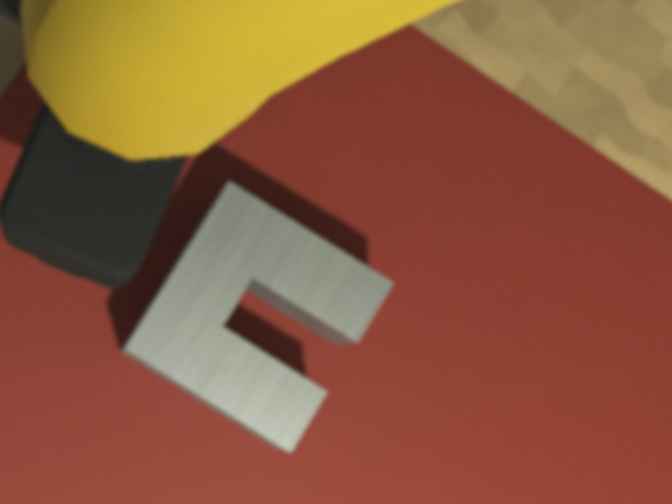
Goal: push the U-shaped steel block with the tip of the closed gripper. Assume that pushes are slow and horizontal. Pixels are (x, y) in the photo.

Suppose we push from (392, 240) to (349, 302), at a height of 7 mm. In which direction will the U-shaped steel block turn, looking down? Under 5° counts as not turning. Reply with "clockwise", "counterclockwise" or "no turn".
clockwise

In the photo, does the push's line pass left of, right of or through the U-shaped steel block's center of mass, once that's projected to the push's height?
Right of it

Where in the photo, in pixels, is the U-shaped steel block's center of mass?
(245, 314)

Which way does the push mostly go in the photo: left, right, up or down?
down
